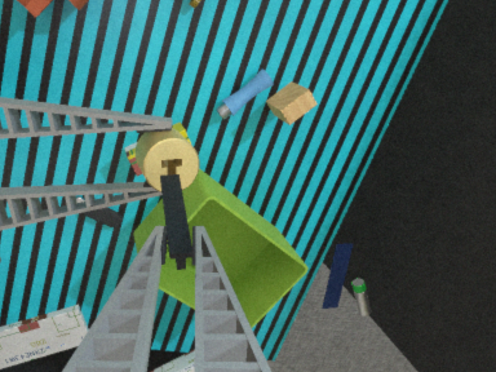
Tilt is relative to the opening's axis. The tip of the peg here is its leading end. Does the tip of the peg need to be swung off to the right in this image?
No.
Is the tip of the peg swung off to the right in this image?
Yes.
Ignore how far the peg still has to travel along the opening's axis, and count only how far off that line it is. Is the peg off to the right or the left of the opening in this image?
The left
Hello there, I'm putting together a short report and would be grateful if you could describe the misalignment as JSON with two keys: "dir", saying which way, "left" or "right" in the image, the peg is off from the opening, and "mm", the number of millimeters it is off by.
{"dir": "left", "mm": 3.5}
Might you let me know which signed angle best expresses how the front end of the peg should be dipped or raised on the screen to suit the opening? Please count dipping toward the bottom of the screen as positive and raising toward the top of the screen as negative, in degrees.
+13.8°
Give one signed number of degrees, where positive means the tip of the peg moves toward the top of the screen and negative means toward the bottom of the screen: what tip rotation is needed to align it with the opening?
-13.8
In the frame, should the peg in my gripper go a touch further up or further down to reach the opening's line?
up
